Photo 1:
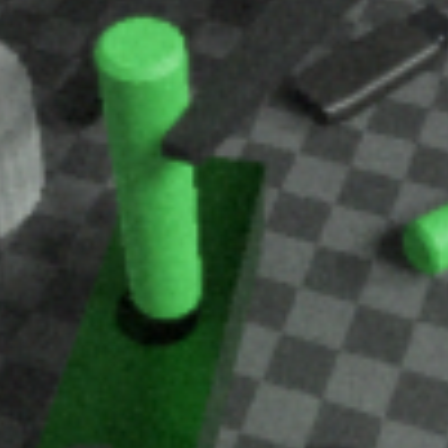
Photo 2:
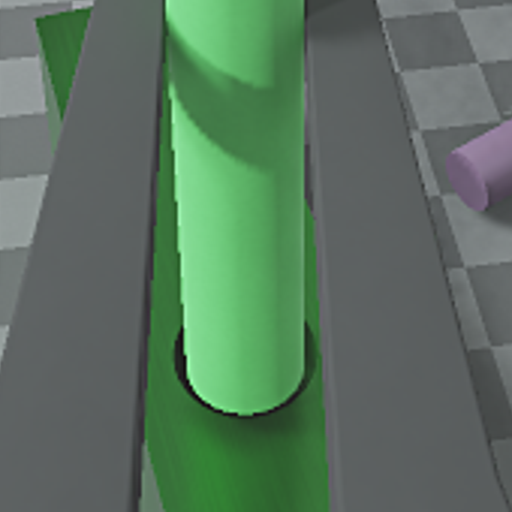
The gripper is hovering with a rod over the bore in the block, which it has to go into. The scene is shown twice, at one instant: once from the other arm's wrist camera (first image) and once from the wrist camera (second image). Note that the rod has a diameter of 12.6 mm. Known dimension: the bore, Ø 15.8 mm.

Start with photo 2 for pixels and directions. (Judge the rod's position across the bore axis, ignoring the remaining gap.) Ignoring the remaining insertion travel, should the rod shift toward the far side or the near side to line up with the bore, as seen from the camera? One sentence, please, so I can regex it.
It should shift toward the far side.

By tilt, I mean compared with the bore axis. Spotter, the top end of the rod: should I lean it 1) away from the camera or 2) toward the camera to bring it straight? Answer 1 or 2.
2

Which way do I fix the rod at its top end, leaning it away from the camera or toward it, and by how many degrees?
Toward the camera, 3°

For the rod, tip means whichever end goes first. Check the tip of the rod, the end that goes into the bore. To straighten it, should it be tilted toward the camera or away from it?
Away from it
